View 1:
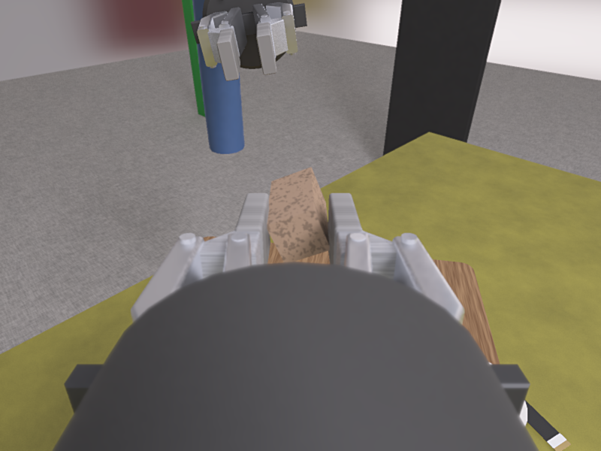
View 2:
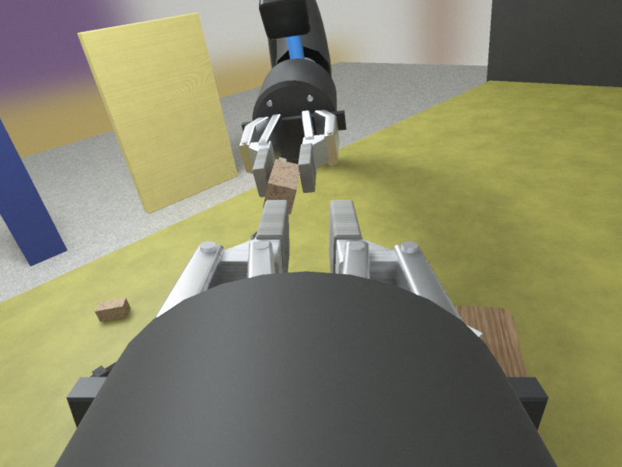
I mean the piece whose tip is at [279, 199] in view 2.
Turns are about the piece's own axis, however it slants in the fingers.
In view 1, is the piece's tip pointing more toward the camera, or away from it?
away
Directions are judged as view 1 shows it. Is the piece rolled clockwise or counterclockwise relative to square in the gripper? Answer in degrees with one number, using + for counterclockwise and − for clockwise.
21
